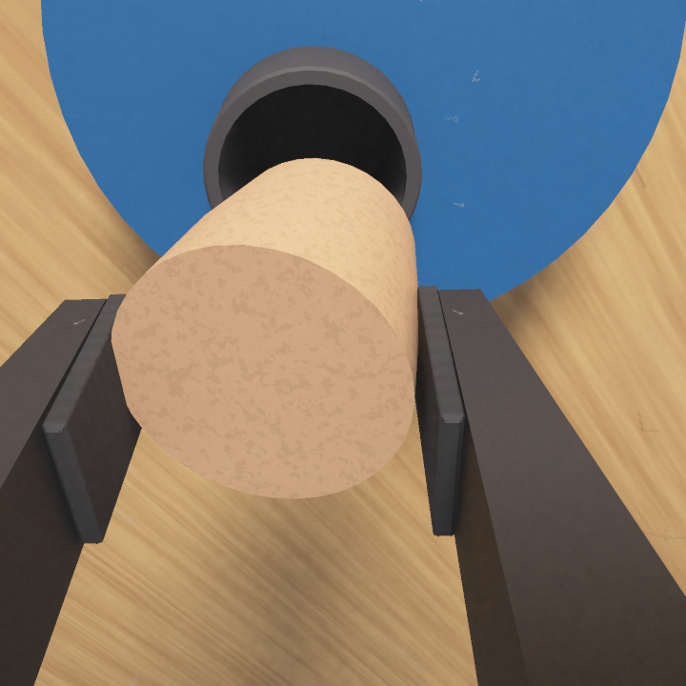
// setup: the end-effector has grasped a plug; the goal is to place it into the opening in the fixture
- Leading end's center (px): (320, 250)
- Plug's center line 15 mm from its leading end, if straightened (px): (316, 324)
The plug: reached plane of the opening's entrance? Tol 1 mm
No
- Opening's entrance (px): (312, 180)
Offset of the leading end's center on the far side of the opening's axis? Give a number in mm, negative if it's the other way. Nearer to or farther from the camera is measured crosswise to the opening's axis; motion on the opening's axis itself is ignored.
0.6
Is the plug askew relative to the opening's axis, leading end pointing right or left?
Right
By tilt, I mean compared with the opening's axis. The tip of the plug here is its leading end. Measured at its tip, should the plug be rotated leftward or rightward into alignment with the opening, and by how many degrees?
Leftward, 10°
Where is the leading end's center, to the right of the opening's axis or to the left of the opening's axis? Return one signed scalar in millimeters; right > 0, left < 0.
1.5
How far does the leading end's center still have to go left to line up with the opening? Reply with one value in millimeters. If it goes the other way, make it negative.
1.5
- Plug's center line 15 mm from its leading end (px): (288, 322)
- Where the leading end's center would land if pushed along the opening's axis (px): (323, 185)
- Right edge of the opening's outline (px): (405, 188)
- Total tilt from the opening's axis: 10°
